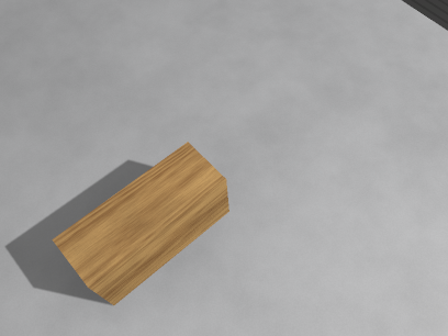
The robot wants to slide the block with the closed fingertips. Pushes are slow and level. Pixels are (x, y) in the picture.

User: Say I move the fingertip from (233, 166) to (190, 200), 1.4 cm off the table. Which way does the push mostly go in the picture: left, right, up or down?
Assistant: left

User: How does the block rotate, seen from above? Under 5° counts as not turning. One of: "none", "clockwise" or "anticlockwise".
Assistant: none
